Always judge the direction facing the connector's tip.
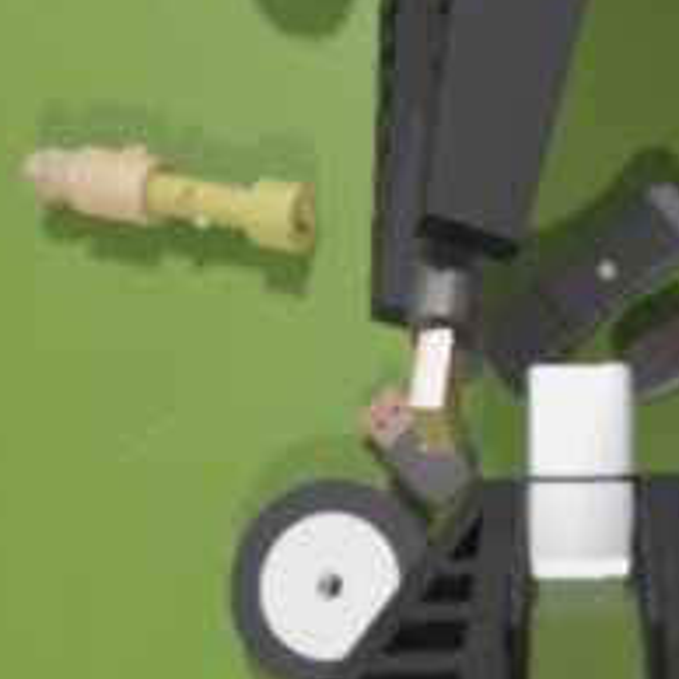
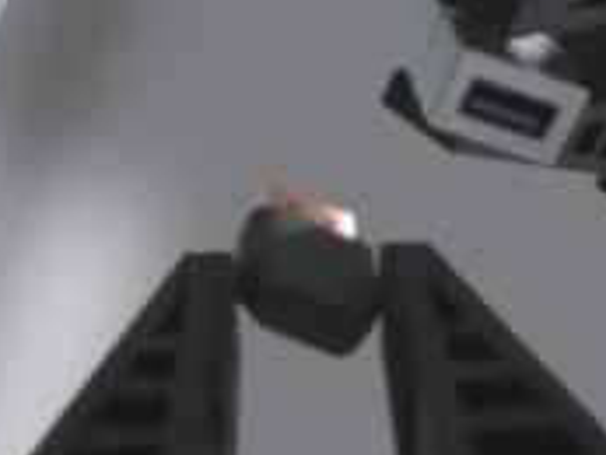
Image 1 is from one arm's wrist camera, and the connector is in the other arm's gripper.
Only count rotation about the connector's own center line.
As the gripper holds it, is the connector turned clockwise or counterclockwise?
Counterclockwise

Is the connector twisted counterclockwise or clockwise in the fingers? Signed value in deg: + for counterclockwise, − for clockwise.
27
